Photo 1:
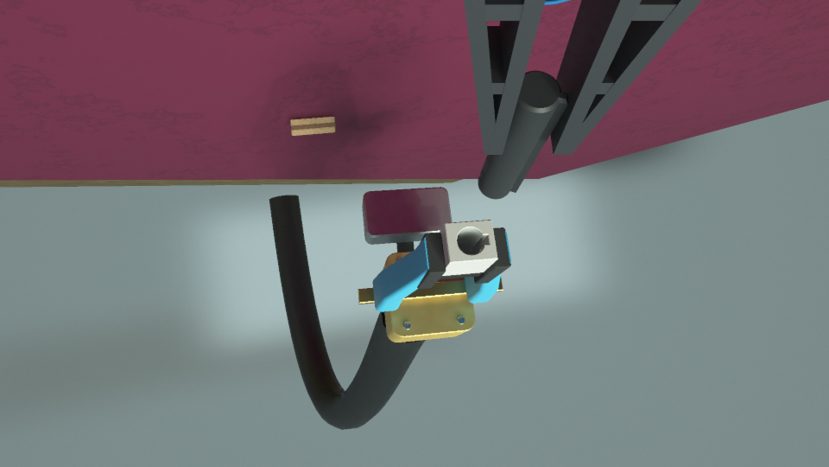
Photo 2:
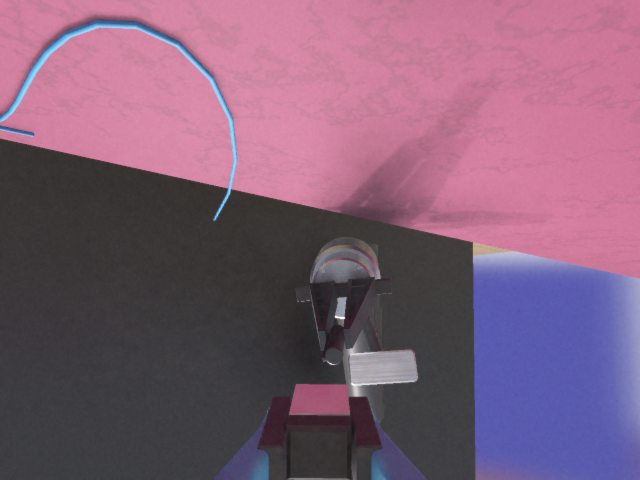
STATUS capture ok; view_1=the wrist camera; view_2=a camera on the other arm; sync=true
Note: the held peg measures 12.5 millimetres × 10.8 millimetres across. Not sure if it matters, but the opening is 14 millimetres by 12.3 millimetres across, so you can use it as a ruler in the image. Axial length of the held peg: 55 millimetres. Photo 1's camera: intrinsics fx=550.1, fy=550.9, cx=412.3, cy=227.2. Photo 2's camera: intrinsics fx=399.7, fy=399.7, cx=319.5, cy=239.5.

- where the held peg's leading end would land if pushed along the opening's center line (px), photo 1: [456, 238]
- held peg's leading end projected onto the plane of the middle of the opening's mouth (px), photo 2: [335, 401]
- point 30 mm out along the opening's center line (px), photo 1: [487, 220]
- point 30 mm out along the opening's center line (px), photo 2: [322, 380]
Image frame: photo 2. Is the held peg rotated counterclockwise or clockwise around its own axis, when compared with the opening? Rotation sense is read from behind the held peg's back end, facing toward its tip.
clockwise
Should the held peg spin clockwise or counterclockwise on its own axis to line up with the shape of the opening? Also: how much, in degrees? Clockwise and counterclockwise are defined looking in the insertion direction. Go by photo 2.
21 deg counterclockwise
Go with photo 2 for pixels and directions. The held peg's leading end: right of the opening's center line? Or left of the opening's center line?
right
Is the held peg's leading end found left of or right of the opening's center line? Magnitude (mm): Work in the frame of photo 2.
6.0 mm right
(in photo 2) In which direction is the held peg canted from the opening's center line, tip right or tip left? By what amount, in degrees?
4 deg left
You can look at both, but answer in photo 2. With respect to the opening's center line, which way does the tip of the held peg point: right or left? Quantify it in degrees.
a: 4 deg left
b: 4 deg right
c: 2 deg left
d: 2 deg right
a
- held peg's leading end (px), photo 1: [494, 184]
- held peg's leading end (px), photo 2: [333, 356]
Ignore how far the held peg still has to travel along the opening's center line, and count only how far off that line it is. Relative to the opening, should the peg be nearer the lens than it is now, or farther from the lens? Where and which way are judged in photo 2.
Farther
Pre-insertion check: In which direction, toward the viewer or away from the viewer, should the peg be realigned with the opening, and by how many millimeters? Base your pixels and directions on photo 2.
Away from the viewer, 1.6 mm
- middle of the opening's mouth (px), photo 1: [471, 240]
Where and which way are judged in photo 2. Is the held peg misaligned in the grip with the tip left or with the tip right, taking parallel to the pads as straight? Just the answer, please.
right
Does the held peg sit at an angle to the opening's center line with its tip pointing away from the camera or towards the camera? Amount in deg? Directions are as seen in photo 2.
2 deg away
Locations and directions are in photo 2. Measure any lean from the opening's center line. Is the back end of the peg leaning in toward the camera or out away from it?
toward
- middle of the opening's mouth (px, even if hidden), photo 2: [321, 405]
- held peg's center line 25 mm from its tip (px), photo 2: [335, 343]
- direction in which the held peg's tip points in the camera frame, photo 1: [-0.04, 0.30, 0.95]
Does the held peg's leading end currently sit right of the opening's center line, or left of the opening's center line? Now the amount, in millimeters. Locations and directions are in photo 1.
6.1 mm left
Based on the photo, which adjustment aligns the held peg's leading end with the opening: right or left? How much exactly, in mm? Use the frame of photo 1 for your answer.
6.1 mm right
